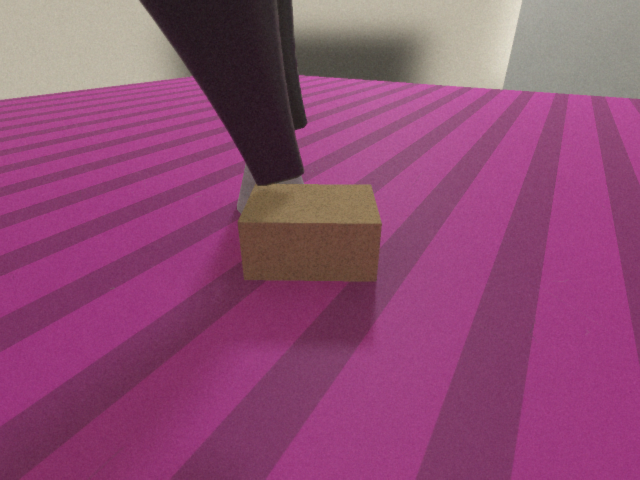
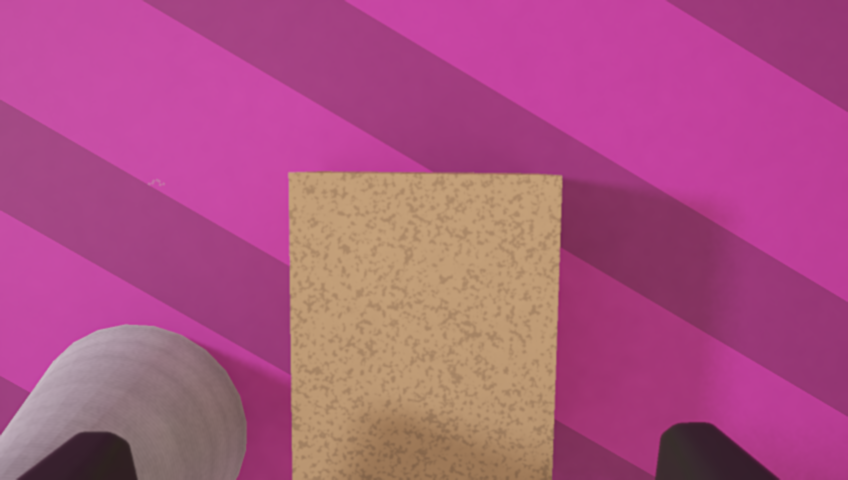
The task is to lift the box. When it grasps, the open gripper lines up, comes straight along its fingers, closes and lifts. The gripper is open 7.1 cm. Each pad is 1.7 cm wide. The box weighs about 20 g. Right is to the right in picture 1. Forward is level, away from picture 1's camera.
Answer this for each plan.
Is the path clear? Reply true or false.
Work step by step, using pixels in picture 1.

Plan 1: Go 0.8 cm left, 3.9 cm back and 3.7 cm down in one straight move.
Path of the gripper's tip: [288, 149] to [265, 266]
Height above the table: 5.3 cm to 1.6 cm
After 3.2 cm, a finger hits the box at [268, 186].
Answer: false
